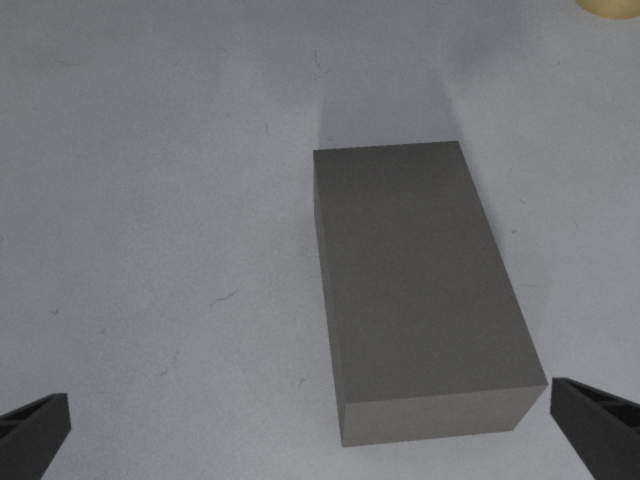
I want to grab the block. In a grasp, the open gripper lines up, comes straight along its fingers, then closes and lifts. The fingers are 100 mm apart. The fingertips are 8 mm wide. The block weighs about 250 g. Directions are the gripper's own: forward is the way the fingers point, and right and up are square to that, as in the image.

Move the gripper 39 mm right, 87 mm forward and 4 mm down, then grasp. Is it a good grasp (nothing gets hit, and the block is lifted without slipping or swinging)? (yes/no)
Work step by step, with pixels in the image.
Open fingertips: (277, 296) and (552, 289)
Their height above the table: 31 mm
Way in: clear.
The fingers overlap it by 20 mm from their tips.
Width at the pads: 63 mm
Once gripped, the pads press on it about 5° from head-on.
Weight: about 250 g
Center of mass: (405, 279)
The pads can hold that.
Answer: yes

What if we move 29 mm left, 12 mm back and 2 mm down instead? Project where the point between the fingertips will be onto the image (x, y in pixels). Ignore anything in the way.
(154, 450)

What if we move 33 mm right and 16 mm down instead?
(468, 467)
